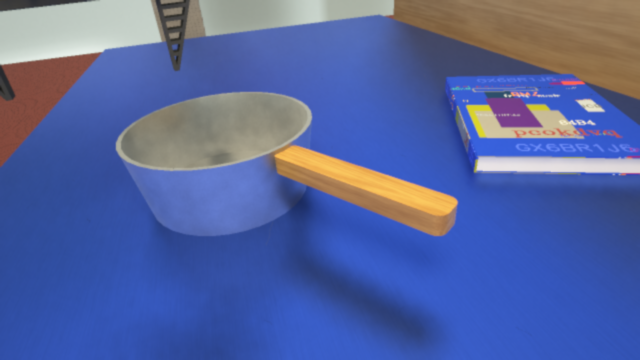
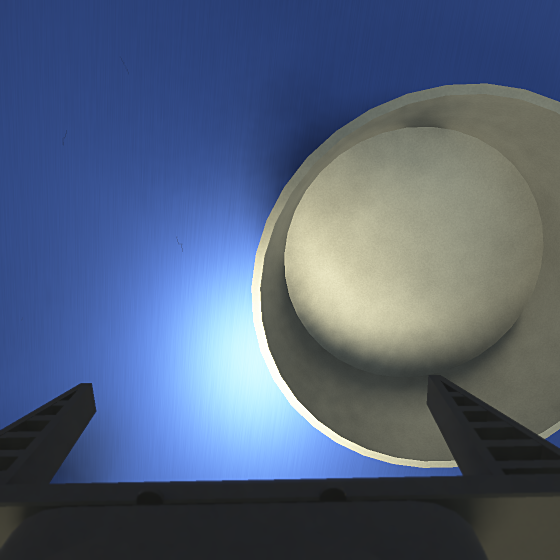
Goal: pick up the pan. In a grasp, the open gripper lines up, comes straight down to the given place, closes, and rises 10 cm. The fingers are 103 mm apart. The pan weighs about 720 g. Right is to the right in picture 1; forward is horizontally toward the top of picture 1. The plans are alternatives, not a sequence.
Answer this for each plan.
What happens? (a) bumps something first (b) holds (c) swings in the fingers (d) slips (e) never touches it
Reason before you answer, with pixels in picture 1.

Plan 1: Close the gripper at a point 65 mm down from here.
Open fingertips: [55, 181] and [194, 147]
Their height above the table: 53 mm
Way in: clear.
The fingers overlap it by 12 mm from their tips.
Width at the pads: 5 mm
Once gripped, the pads press on it about 10° from head-on.
Weight: about 720 g
Center of mass: [231, 167], 81 mm horizontally from the middle of where it's gripped
That's more twist than the pads can resist.
Answer: c

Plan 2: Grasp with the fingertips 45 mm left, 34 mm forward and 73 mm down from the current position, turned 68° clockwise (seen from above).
Open fingertips: [77, 141] and [121, 174]
Their height above the table: 45 mm
Way in: a finger hits the pan at [119, 149].
Answer: a
